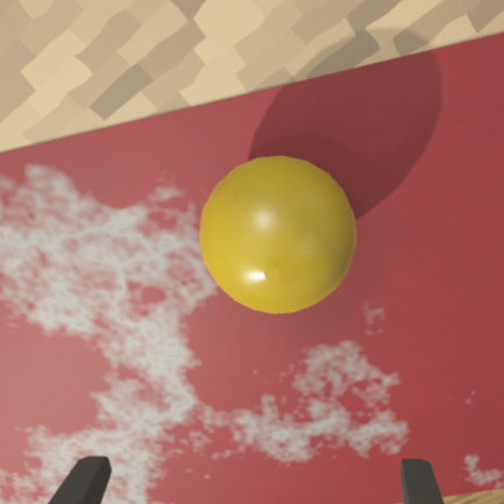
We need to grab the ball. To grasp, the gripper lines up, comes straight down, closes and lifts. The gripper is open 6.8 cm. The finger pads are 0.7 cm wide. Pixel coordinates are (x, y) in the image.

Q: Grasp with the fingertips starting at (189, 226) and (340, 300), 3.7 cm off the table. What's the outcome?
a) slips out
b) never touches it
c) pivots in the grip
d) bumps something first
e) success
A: e
